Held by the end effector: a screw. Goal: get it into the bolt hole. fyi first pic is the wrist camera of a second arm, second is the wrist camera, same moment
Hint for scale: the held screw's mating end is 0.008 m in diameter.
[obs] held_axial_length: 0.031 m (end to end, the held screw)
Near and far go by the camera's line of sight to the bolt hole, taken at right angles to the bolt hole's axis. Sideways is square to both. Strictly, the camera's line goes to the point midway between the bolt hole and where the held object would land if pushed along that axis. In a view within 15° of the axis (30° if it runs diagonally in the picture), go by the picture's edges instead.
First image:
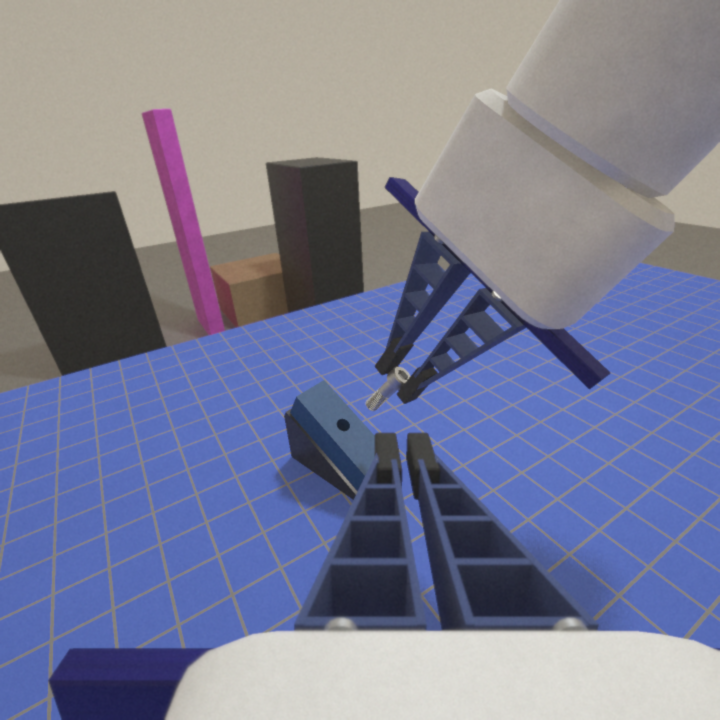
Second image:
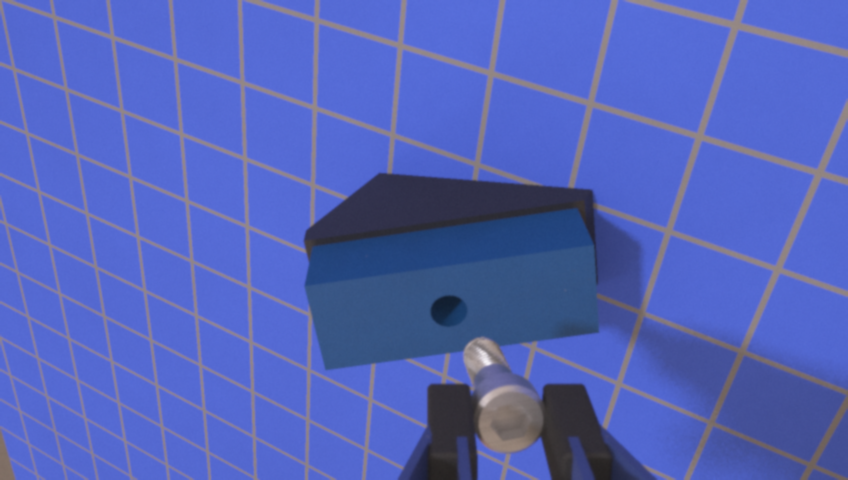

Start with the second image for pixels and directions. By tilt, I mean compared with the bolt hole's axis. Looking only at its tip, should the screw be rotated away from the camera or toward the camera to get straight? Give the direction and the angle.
Toward the camera, 14°
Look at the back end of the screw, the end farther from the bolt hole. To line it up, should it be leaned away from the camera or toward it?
Away
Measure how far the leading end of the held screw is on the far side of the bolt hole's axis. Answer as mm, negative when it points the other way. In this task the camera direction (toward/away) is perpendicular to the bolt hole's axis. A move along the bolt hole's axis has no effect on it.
-6
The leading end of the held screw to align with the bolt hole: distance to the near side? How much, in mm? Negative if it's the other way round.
-6
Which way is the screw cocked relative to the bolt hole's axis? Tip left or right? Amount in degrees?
left, 5 degrees
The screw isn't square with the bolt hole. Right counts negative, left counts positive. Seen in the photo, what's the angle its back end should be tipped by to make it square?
5°
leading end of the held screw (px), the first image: (370, 405)
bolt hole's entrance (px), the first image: (343, 424)
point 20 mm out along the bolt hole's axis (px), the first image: (353, 408)
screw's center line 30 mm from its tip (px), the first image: (402, 375)
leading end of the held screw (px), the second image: (482, 355)
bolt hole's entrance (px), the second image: (448, 311)
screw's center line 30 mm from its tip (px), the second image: (510, 419)
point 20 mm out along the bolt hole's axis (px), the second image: (453, 361)
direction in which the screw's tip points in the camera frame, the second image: [-0.09, -0.22, 0.97]
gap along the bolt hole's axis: 27 mm
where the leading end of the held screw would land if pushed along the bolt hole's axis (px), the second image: (471, 287)
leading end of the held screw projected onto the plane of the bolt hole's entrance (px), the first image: (355, 427)
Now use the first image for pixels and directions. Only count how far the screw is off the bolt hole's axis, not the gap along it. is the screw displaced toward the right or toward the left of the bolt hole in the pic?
toward the right
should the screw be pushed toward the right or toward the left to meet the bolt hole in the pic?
toward the left
